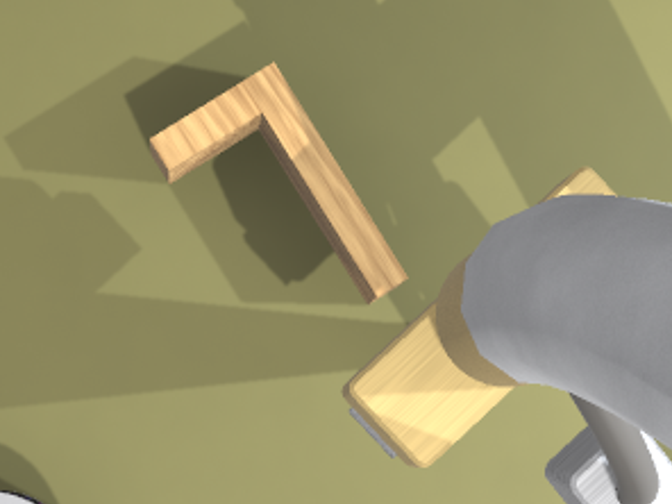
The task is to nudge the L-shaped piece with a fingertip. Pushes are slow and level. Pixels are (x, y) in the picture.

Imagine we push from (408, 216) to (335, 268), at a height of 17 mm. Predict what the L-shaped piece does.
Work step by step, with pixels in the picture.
In the picture, it goes mostly left.
The center of mass is at (286, 170).
The push's line passes below the center of mass.
Pushing left, below the center of mass, turns it clockwise.
Answer: It slides, and turns clockwise by about 25° (seen from above).
